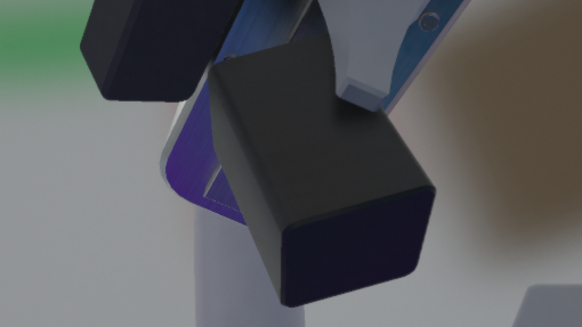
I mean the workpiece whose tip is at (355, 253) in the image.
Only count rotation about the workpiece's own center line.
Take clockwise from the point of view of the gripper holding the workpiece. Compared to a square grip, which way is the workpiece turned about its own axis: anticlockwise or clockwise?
clockwise
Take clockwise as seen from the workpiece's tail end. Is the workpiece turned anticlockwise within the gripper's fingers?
no
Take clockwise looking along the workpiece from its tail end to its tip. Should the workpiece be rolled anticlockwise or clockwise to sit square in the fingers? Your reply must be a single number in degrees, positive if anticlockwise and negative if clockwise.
+27
